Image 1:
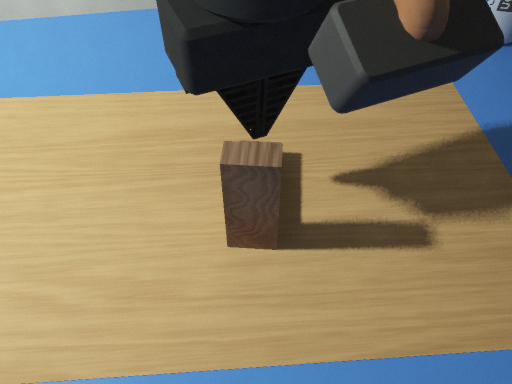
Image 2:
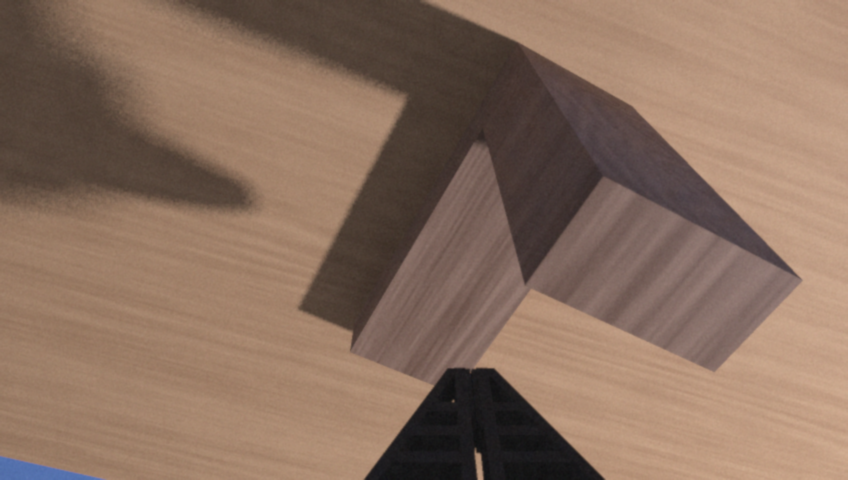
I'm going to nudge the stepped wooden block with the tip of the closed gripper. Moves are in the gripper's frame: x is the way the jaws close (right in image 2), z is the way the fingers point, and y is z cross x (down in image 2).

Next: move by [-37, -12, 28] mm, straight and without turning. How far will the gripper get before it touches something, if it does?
All the way
